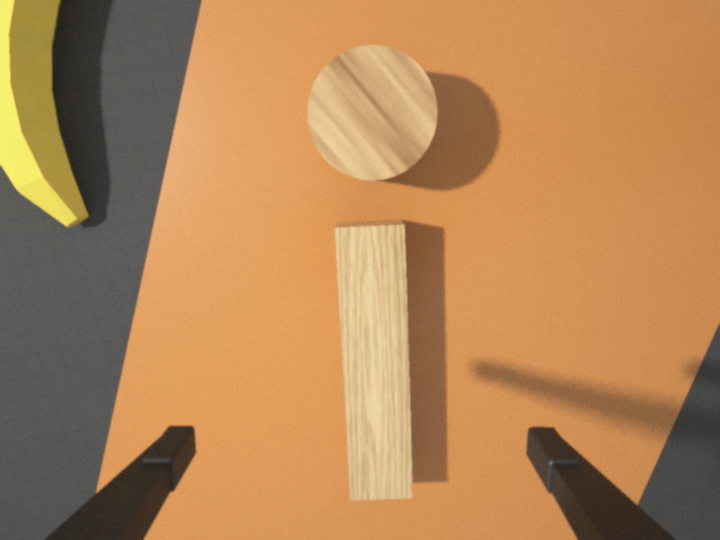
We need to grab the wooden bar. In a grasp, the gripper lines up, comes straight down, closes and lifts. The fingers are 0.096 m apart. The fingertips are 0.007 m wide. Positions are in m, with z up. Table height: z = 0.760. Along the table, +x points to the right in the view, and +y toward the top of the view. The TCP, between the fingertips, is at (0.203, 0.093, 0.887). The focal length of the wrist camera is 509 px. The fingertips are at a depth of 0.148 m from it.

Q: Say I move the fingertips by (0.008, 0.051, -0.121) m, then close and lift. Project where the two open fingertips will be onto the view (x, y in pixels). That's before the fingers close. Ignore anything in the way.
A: (281, 222) and (471, 223)

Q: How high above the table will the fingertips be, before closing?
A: 0.006 m

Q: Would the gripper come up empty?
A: No.

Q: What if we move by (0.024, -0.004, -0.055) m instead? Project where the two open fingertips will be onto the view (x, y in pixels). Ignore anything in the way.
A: (300, 377) and (542, 378)

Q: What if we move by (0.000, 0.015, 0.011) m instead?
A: (178, 410) and (543, 412)

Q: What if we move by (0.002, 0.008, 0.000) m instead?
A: (199, 414) and (533, 415)
